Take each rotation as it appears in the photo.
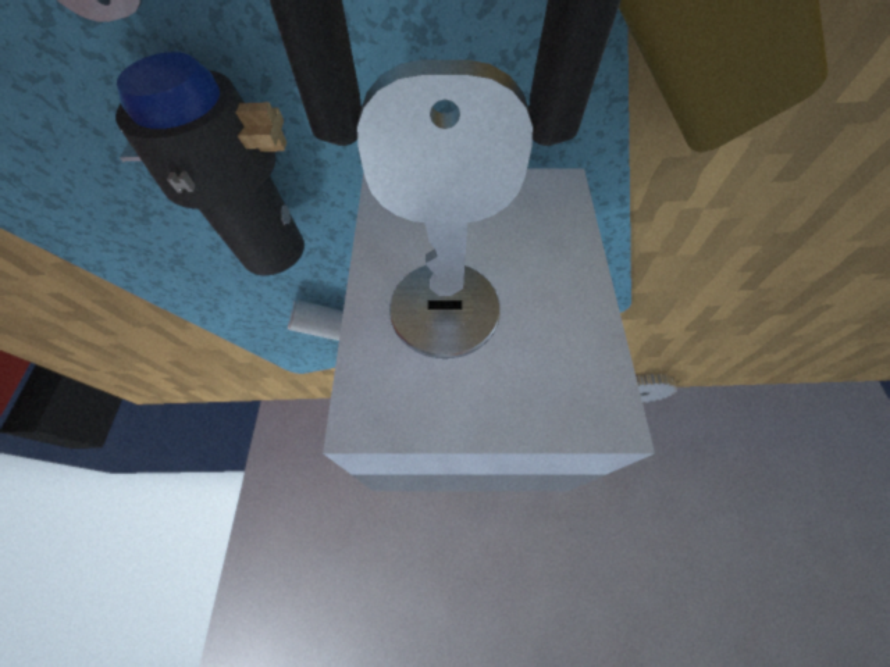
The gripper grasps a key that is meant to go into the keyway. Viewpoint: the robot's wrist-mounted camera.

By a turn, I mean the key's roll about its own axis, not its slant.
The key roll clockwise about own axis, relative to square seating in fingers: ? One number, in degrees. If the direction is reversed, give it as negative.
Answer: 0
